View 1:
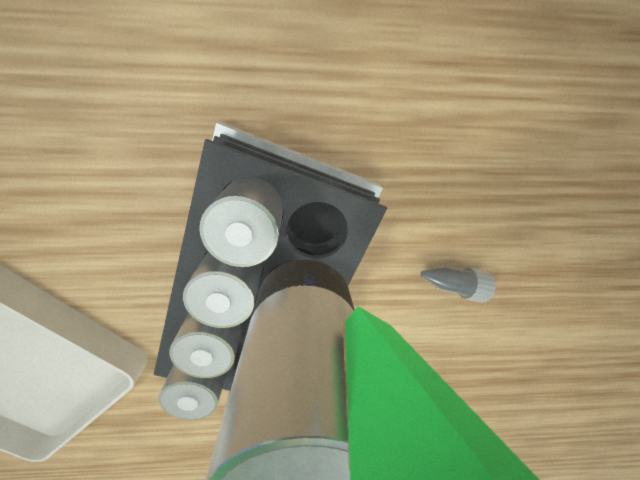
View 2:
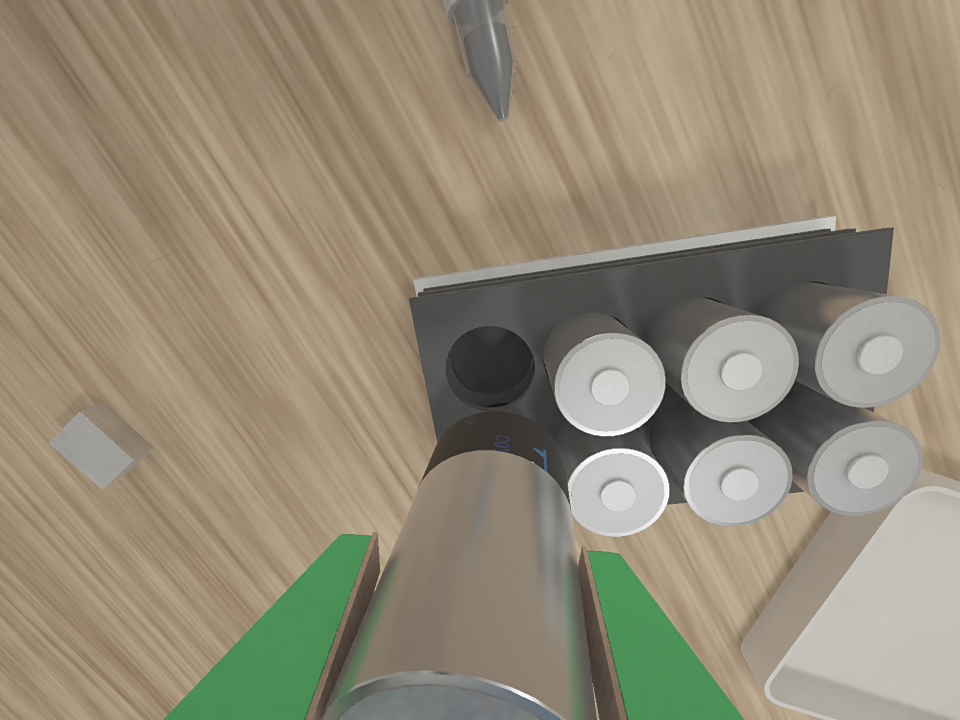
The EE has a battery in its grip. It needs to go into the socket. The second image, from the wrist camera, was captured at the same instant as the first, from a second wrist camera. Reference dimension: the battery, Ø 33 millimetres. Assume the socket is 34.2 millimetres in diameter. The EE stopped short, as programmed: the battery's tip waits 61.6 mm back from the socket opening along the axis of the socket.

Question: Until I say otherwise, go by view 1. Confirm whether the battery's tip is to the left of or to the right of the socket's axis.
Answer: left
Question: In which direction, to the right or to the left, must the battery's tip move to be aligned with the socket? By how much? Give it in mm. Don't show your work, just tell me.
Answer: right, 7.6 mm
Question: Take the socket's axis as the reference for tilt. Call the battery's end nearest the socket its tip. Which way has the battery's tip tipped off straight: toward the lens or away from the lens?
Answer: Away from the lens, by 4°.
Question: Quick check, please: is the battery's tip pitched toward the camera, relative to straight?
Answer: No
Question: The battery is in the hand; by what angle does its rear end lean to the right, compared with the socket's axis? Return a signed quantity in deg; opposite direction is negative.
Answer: 0
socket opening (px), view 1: (317, 231)
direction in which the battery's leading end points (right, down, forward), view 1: [-0.05, -0.35, 0.93]
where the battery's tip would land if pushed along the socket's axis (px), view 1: (303, 232)
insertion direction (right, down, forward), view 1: [-0.06, -0.42, 0.90]
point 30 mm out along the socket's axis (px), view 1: (320, 257)
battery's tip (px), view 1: (304, 301)
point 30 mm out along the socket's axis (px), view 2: (486, 399)
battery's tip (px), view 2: (497, 471)
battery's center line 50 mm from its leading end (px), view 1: (304, 440)
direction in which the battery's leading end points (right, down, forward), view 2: [0.12, -0.32, 0.94]
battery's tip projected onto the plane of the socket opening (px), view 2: (500, 385)
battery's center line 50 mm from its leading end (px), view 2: (468, 679)
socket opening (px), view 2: (490, 369)
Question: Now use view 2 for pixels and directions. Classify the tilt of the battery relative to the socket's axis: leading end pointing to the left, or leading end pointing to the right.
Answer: right
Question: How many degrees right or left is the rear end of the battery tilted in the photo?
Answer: 3° left.
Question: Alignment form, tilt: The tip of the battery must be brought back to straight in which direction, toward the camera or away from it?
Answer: The tip must be brought back 3° away from the camera.
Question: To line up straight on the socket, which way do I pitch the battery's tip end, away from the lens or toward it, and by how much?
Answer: Away from the lens, 3°
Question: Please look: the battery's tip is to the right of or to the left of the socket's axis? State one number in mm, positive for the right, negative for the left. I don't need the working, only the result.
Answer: 4.4
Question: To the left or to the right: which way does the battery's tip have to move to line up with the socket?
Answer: left
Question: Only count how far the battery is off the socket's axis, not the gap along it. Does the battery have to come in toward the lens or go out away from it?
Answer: in
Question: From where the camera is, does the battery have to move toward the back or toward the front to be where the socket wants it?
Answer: front
